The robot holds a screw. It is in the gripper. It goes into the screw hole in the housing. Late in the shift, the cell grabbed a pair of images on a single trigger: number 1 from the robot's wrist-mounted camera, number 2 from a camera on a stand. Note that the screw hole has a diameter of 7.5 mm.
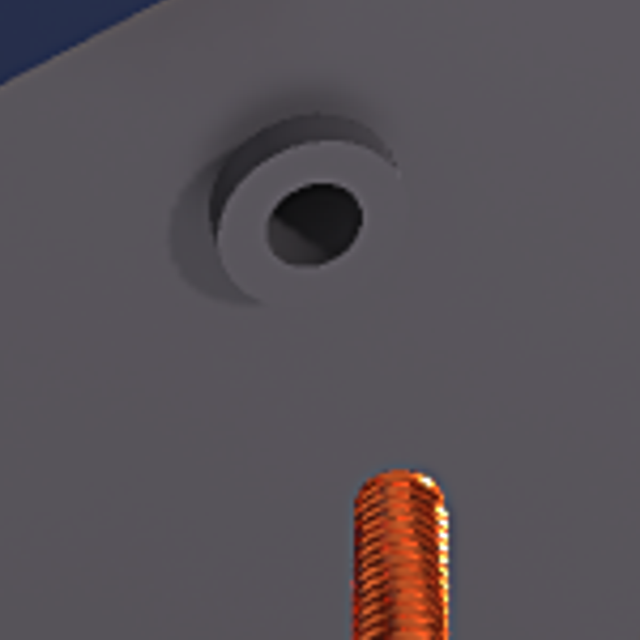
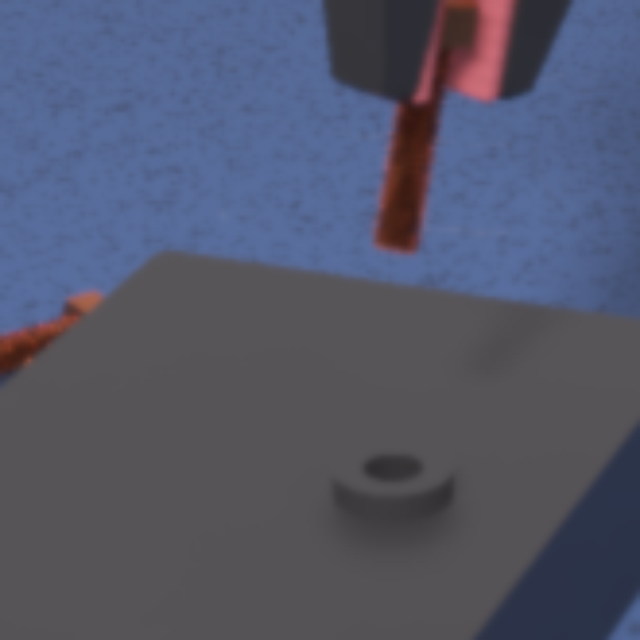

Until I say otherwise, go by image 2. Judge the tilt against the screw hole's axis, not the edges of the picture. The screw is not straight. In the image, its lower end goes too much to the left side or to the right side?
left
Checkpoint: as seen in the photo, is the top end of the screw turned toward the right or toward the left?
right
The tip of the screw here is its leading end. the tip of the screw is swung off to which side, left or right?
left
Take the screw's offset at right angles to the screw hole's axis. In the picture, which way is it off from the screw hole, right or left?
right
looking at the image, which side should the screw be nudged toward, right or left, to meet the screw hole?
left
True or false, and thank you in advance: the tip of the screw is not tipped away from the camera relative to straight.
True
